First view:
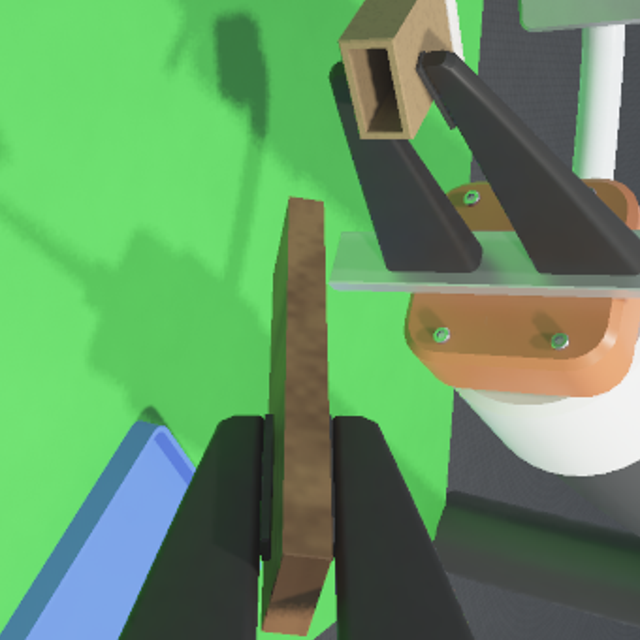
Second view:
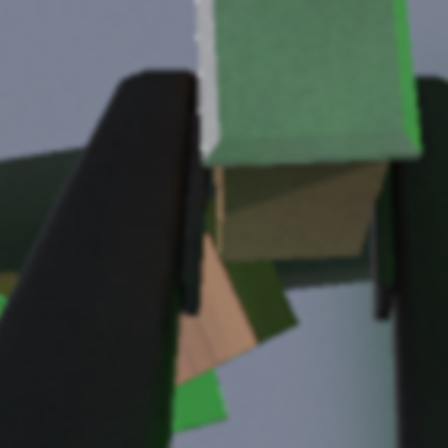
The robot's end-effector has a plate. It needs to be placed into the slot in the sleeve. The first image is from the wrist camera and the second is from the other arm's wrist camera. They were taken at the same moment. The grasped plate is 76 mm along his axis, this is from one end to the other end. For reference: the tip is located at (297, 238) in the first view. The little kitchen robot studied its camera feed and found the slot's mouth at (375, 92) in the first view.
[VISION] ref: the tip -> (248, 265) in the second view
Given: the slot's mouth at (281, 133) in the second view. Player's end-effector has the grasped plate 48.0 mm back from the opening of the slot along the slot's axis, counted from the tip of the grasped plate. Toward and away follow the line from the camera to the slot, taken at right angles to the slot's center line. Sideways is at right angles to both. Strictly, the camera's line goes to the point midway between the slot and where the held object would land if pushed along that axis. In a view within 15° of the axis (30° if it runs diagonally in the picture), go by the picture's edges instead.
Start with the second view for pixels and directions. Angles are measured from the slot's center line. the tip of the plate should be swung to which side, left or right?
left
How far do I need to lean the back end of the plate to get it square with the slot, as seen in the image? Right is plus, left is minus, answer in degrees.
22°
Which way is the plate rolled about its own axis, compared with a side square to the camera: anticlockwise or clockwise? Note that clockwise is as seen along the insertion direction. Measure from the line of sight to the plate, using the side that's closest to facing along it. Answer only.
Anticlockwise
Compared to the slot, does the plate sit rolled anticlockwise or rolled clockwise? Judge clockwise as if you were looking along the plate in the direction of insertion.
Clockwise
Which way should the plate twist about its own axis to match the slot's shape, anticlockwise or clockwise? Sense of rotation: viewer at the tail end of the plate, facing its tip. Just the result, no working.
Anticlockwise
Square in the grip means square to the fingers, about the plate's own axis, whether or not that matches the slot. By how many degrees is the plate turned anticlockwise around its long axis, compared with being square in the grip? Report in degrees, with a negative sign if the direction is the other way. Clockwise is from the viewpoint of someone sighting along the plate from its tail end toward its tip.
-10
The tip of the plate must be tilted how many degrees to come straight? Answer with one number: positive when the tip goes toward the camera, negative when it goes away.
+3°
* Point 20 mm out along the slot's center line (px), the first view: (342, 148)
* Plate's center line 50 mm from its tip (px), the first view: (296, 446)
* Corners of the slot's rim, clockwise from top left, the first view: (347, 49), (386, 47), (403, 132), (365, 133)
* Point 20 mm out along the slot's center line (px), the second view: (273, 197)
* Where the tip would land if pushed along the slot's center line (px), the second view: (260, 131)
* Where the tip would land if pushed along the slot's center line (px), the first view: (384, 90)
